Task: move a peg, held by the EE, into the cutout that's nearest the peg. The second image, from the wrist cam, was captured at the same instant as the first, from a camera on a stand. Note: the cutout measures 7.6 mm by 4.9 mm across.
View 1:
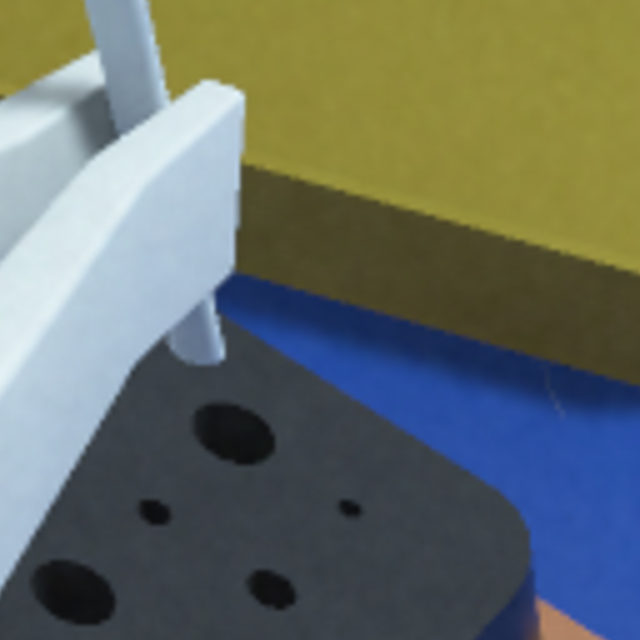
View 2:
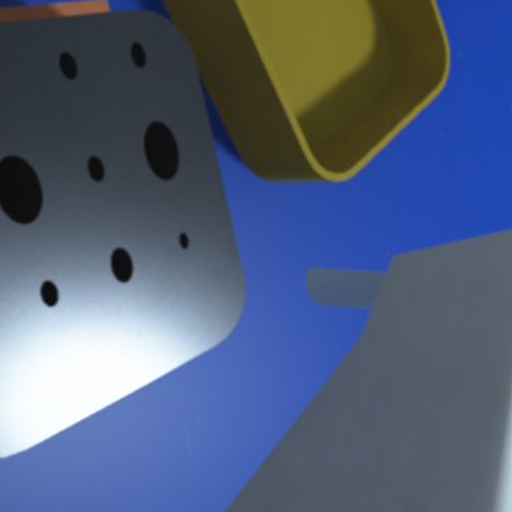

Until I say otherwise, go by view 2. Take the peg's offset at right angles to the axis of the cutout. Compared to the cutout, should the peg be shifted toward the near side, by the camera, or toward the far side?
Toward the far side, 3 mm.

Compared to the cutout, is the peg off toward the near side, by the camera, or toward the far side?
Toward the near side, 3 mm.

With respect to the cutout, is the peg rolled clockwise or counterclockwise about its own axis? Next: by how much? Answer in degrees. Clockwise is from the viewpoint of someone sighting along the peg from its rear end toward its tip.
Counterclockwise, 12.7°

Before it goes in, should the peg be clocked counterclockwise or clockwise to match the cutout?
clockwise
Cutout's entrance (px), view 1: (271, 589)
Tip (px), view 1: (196, 347)
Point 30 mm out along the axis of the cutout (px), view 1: (240, 453)
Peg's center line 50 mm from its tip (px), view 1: (129, 58)
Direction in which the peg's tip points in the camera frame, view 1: [0.02, 0.48, 0.88]
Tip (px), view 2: (316, 286)
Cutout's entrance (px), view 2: (122, 265)
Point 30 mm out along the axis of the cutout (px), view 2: (227, 272)
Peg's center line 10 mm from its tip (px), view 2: (362, 289)
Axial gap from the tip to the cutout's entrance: 0.054 m
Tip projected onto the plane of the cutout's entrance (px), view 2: (109, 270)
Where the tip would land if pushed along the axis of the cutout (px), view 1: (256, 604)
